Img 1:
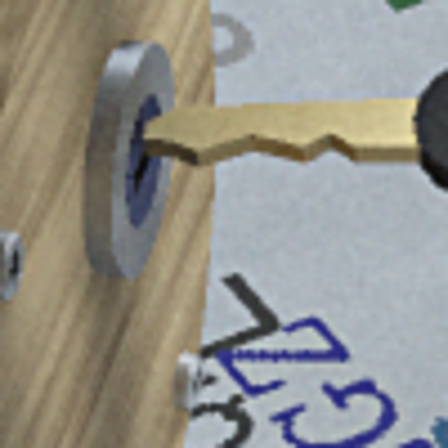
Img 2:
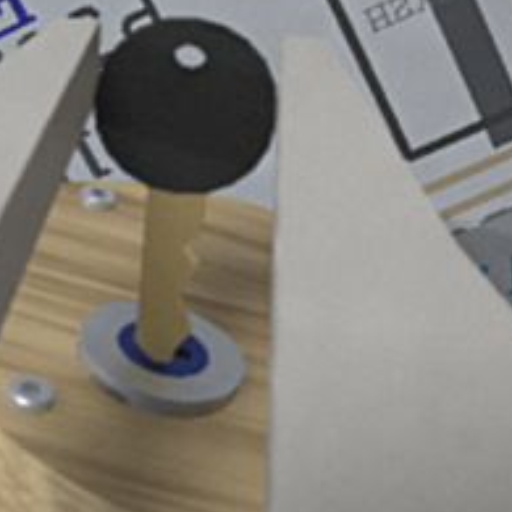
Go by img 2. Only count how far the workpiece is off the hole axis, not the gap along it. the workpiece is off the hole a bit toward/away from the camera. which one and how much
toward, 3.0 mm
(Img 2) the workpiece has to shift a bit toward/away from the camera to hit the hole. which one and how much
away, 3.0 mm
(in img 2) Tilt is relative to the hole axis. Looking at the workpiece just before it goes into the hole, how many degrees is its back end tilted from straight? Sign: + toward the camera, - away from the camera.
+3°
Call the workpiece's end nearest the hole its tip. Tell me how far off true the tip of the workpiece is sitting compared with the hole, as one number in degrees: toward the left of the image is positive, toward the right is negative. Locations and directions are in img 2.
-10°
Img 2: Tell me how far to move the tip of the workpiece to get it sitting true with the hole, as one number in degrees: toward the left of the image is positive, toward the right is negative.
10°
